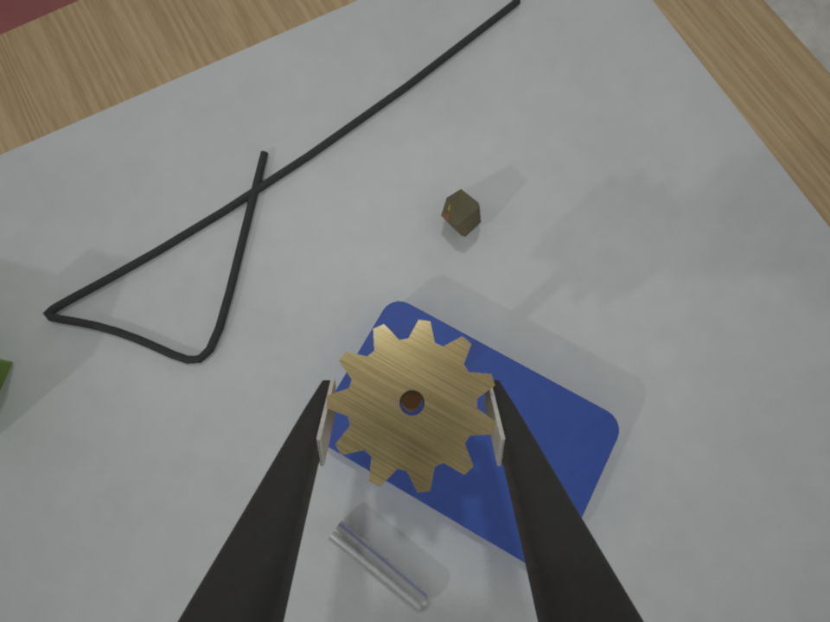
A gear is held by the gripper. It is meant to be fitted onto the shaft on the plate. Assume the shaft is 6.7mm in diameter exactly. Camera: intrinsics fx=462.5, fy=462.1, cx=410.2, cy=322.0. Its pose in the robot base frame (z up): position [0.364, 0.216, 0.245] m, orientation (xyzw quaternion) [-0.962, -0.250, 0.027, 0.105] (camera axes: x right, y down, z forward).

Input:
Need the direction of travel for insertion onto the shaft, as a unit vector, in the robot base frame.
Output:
[0.00, 0.00, -1.00]
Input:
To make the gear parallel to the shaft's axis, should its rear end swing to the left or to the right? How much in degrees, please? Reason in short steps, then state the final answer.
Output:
Bottom at (411, 405)
10 mm back along its center line: (411, 403)
If it were straight, that would be at (412, 403)
The difference has a component of 0.0 px to the left
At about 3.46 px/mm, that's 0.0 / 3.46 = 0.0 mm
Its rear end leans asin(0.0 / 10) = 0° that way
Answer: 0°
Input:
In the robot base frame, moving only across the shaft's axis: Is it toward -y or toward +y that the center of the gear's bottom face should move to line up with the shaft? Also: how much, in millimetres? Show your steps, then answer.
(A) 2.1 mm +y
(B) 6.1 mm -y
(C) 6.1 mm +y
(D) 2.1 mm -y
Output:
Move to the right ≈ -0.2 mm, along [0.87, 0.49, 0.00]
Move toward the bottom of the picture ≈ -2.5 mm, along [0.49, -0.87, 0.00]
y: -0.2 × 0.49 + -2.5 × -0.87 = 2.1 mm
Answer: A
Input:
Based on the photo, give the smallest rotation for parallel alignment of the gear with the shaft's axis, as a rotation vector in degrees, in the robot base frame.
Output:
[0, 0, 0]
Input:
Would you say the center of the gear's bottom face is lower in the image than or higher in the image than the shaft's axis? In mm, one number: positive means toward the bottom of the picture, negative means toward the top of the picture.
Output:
2.5
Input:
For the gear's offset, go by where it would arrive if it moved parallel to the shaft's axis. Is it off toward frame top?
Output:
No
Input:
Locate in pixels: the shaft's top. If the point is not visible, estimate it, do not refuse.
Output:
(411, 399)
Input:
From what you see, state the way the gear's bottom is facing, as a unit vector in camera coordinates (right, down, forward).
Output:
[0.00, 0.22, 0.98]
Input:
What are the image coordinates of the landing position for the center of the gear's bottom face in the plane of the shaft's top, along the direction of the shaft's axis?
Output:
(411, 406)
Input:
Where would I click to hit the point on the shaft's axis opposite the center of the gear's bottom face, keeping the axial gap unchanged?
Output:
(411, 397)
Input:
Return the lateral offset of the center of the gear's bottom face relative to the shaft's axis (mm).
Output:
2.5
